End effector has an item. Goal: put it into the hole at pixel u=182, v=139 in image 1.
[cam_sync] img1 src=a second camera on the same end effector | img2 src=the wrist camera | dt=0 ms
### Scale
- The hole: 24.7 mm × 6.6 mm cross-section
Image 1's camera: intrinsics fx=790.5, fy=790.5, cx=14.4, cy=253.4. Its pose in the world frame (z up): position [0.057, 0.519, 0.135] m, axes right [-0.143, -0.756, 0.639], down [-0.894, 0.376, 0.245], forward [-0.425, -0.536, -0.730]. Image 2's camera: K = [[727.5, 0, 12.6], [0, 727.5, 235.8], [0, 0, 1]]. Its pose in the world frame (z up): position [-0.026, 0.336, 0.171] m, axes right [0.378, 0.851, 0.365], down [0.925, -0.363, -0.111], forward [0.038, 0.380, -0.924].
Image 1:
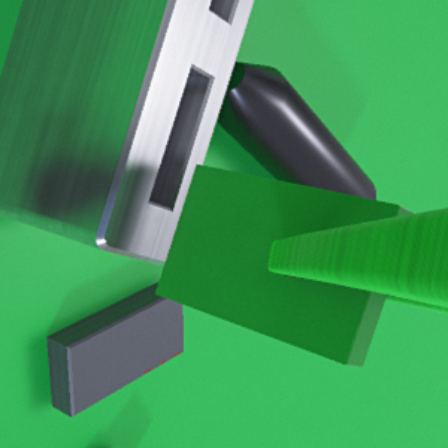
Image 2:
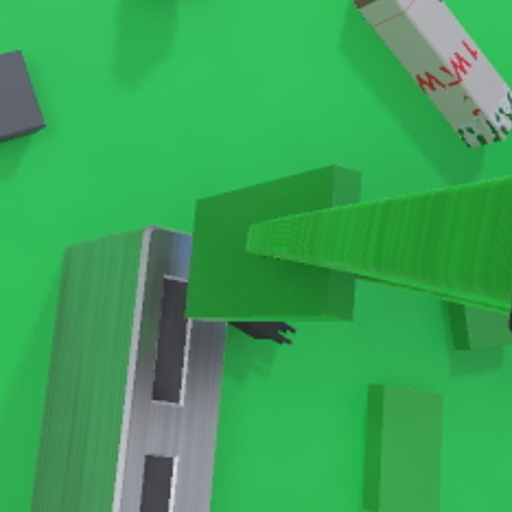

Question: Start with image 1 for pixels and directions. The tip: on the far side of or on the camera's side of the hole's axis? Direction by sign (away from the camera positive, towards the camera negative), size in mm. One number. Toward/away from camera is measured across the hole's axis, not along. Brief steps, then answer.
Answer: Image 1: tip at (184, 232), hole at (182, 139)
Image 2: tip at (201, 260), hole at (173, 340)
Let g be the gap along the axis, d the offset away from image 1's camera, and s the offset downward in image 1
s ≈ 15.9 mm
In image 1 it looks 3.6 mm out along the axis: 0.79 g + 0.61 d - 0.04 s = 3.6
In image 2 it looks 5.3 mm out along the axis: 0.56 g - 0.83 d + 0.02 s = 5.3
Solving: g = 6.6 mm, d = -1.6 mm
So: -1.6

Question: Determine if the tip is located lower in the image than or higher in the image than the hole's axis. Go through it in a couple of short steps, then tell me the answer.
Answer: Tip at (184, 232), hole at (182, 139)
Gap along the axis ≈ 6.6 mm
Pushed straight in, it lands at (155, 223)
Its miss has a component of 88.5 px down in the image
Scale that way ≈ 5.57 px/mm
Offset = 88.5 / 5.57 = 15.9 mm
So: lower
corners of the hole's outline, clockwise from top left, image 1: (192, 67), (212, 78), (172, 208), (150, 201)
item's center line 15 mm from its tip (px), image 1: (257, 253)
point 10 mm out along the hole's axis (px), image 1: (228, 147)
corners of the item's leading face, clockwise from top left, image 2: (195, 200), (218, 206), (207, 322), (184, 317)
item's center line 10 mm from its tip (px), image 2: (234, 256)
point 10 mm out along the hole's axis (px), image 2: (203, 341)
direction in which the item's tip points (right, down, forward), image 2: [-0.38, 0.11, 0.92]
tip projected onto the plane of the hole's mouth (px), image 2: (182, 263)

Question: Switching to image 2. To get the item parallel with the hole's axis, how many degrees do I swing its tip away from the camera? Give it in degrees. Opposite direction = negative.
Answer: 1

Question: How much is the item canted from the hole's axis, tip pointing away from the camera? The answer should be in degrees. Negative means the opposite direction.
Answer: -1
